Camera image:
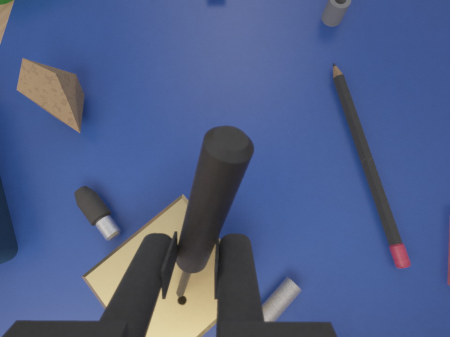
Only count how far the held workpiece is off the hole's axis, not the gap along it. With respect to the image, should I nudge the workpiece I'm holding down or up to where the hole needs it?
down
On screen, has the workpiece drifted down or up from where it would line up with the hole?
Up
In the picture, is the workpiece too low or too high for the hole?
It's too high in the picture.
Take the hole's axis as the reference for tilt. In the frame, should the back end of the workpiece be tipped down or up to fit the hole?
down
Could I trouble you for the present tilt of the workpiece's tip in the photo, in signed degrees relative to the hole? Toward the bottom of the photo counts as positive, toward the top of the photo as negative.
+27°
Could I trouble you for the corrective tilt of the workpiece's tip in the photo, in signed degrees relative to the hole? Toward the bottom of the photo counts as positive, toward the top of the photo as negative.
-27°
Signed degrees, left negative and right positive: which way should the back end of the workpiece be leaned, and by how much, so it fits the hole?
-13°
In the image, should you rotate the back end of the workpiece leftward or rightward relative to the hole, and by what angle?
Leftward, 13°
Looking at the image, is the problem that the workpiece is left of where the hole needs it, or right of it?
It's left of it.
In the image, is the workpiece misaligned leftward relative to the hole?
Yes
